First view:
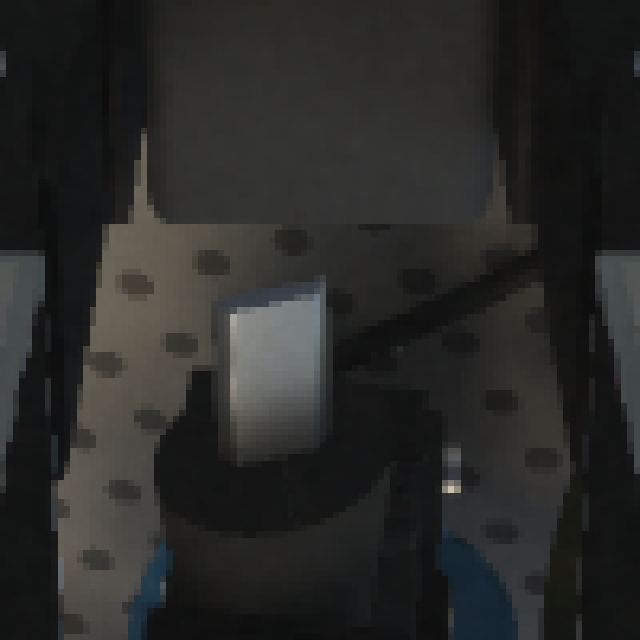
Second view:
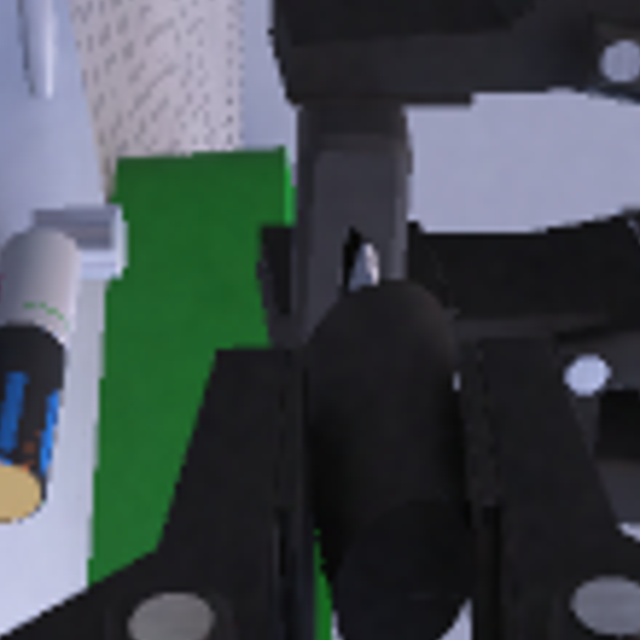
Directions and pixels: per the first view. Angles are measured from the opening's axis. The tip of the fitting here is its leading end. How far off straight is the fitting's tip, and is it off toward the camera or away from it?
3°, away from the camera
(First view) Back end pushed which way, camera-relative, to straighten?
Away from the camera.
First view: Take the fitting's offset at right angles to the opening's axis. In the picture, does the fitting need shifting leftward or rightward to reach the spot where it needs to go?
It needs shifting rightward.
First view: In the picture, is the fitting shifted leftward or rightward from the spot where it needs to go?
It's shifted leftward.
